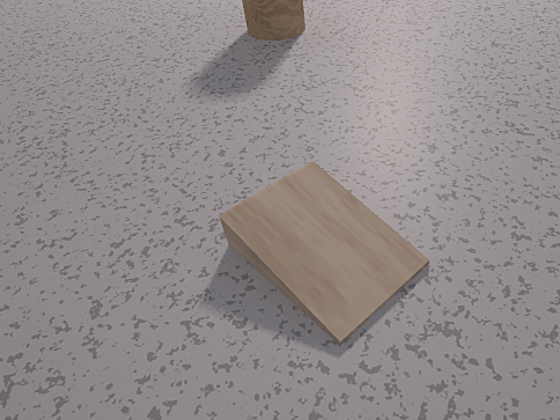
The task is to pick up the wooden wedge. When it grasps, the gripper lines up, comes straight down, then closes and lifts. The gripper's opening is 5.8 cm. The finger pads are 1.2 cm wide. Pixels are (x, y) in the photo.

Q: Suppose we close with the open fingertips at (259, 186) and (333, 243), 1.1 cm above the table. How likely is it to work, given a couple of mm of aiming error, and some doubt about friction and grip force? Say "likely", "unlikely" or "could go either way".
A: unlikely
